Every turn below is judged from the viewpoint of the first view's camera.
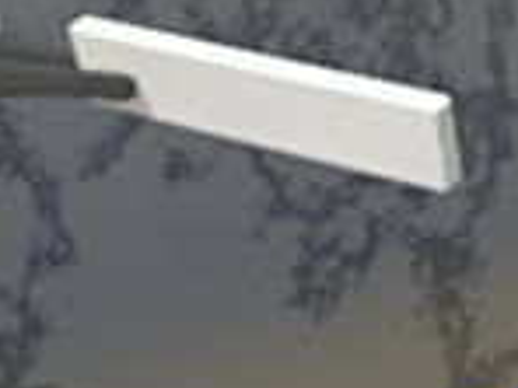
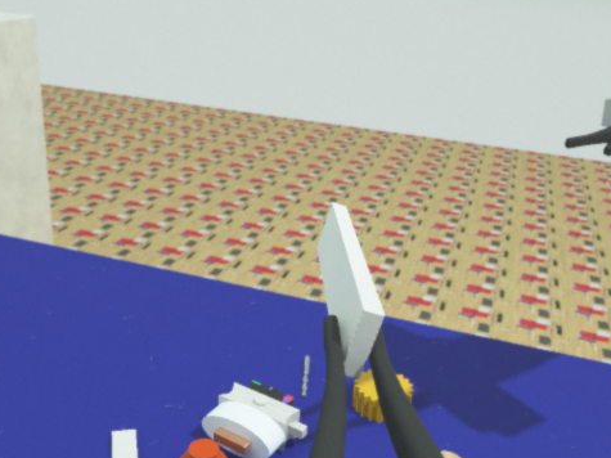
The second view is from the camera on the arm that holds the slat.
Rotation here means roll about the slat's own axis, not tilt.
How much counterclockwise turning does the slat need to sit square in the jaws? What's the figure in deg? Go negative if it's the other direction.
-15

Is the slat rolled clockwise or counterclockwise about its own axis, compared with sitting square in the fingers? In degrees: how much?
Counterclockwise, 15°
